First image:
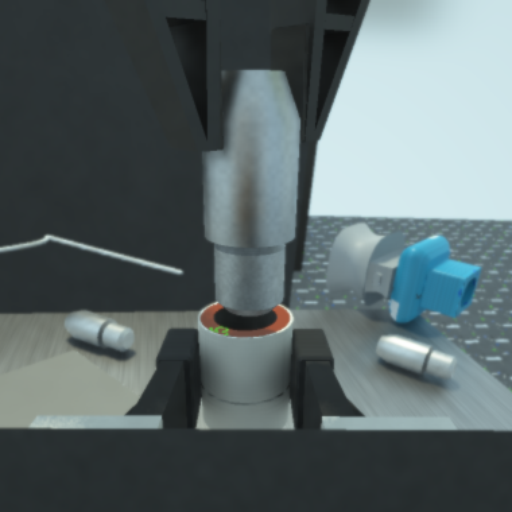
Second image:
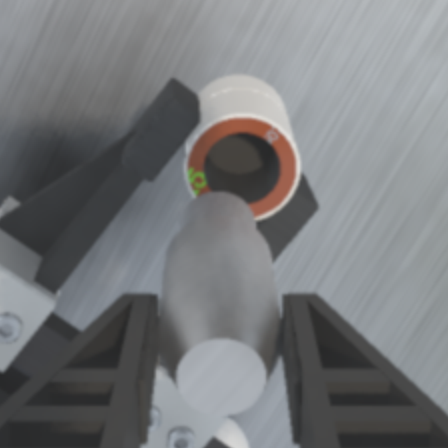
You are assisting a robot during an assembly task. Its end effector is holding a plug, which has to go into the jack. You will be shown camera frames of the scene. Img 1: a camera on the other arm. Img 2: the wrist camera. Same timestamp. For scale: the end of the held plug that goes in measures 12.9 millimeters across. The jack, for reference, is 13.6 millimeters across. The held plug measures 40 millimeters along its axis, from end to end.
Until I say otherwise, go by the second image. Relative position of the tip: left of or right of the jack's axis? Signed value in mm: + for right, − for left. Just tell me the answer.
-4.7

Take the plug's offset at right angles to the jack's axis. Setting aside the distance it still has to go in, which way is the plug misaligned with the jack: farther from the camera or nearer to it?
Farther

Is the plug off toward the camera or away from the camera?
away from the camera

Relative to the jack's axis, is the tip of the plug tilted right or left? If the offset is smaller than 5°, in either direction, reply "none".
none

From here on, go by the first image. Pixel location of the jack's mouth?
x=245, y=316

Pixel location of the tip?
x=249, y=306

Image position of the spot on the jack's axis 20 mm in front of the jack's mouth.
x=244, y=223

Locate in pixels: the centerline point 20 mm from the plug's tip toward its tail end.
x=250, y=200

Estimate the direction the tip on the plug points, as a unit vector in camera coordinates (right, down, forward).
[0.00, 0.90, 0.43]

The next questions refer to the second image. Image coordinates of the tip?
x=216, y=222

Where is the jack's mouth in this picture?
x=242, y=168

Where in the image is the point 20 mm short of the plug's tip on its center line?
x=218, y=285

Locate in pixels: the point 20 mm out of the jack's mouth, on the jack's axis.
x=246, y=221

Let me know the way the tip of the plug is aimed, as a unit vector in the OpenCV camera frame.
[-0.02, -0.25, 0.97]

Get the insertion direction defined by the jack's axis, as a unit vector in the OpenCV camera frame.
[-0.01, -0.25, 0.97]

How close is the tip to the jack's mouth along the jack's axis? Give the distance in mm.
6.0 mm

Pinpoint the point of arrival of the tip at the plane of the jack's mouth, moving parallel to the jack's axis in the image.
x=216, y=206

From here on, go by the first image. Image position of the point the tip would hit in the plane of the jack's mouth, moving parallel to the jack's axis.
x=249, y=334

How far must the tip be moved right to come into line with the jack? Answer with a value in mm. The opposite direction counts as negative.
-0.8
